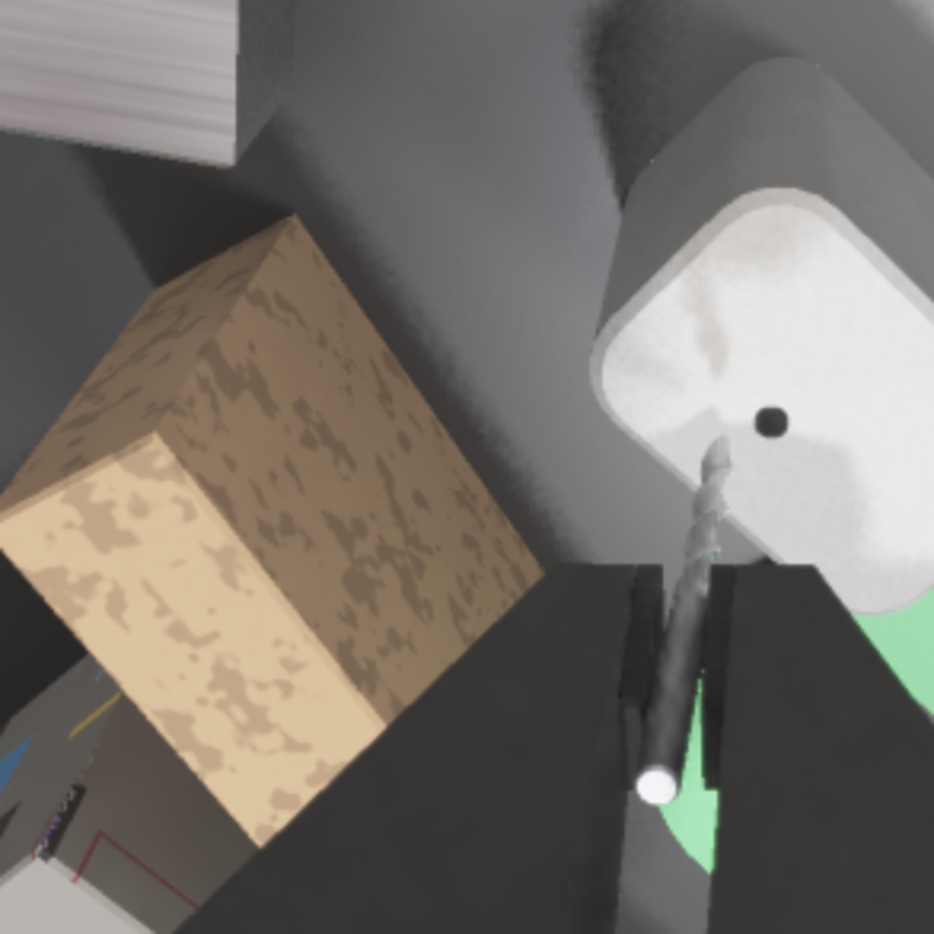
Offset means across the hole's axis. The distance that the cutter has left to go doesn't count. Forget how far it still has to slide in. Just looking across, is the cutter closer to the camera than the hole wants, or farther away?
closer

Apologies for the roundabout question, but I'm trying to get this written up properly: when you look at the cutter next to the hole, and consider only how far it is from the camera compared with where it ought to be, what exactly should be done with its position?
Move it farther from the camera

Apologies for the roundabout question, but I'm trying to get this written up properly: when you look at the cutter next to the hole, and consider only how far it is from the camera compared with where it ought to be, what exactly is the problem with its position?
It's too close to the camera

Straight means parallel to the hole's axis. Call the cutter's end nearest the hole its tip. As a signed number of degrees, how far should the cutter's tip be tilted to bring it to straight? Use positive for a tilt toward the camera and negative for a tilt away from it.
+2.4°

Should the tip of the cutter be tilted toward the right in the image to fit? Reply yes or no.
no

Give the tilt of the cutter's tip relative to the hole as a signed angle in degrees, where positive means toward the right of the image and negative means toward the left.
+2.7°

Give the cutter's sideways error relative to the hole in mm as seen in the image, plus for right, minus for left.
-4 mm

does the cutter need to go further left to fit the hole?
no
